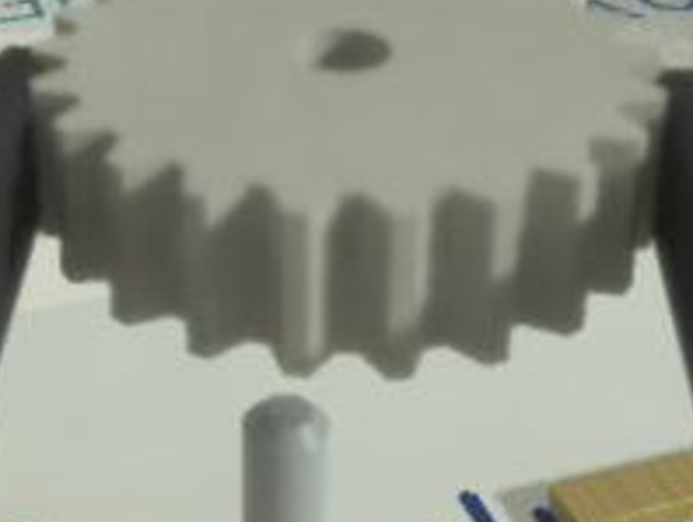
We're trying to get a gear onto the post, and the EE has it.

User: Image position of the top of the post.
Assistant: (286, 411)
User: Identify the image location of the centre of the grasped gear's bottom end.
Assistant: (339, 190)
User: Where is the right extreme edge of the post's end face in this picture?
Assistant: (313, 412)
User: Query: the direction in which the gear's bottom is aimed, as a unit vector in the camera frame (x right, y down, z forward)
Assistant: [0.01, 0.93, 0.36]
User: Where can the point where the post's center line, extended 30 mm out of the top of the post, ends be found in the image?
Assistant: (290, 17)
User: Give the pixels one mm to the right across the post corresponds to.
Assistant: 14.5
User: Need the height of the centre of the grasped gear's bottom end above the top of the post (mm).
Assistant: 16.2
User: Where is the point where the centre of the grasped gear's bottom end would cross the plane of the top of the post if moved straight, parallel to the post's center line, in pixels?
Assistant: (334, 389)
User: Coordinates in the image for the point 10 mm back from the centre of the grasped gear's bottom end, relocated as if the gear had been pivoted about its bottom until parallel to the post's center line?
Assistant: (343, 55)
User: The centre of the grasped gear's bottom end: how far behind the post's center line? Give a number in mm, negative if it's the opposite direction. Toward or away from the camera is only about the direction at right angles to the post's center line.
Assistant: 2.5
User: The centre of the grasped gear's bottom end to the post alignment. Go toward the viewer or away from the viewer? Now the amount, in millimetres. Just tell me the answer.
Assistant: 2.5 mm toward
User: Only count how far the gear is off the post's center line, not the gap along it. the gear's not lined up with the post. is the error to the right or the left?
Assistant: to the right
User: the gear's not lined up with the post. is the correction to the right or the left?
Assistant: to the left
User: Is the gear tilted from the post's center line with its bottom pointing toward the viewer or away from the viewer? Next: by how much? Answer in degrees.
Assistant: 1 degree toward
